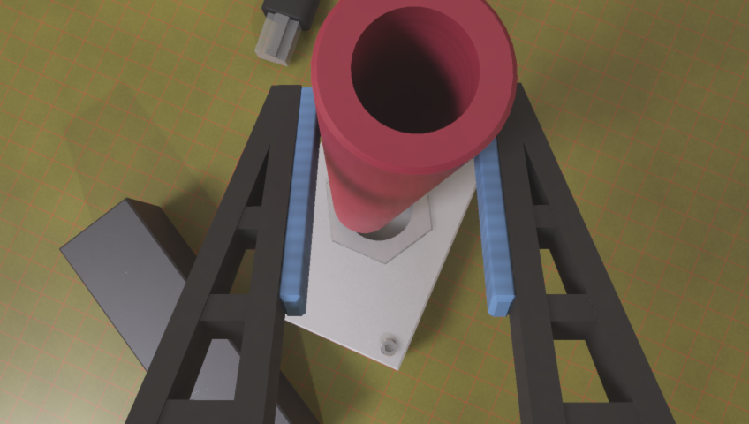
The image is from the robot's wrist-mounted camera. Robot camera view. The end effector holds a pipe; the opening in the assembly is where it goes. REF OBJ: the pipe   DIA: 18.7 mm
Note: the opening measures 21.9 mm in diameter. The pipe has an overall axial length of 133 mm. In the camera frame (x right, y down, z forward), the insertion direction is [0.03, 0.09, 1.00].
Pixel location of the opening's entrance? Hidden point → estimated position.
(378, 205)
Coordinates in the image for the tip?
(364, 201)
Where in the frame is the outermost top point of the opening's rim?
(378, 171)
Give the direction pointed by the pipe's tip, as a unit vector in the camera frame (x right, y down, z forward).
[-0.05, 0.07, 1.00]
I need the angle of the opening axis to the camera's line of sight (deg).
6°
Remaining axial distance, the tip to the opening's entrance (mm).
Can't tell exactly from nearly end-on: about 0 to 18 mm. A side view would settle it.
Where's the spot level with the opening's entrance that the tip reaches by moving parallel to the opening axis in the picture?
(366, 205)
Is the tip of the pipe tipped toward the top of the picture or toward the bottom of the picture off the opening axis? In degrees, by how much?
up, 1°
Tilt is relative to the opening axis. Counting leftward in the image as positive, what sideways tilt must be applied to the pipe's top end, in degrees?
5°
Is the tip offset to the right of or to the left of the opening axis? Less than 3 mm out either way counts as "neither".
left
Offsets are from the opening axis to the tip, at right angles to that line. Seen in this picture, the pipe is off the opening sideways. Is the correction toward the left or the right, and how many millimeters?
Toward the right, 4.0 mm
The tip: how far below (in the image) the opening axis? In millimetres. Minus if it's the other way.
-0.2
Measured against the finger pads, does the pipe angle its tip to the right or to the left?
left
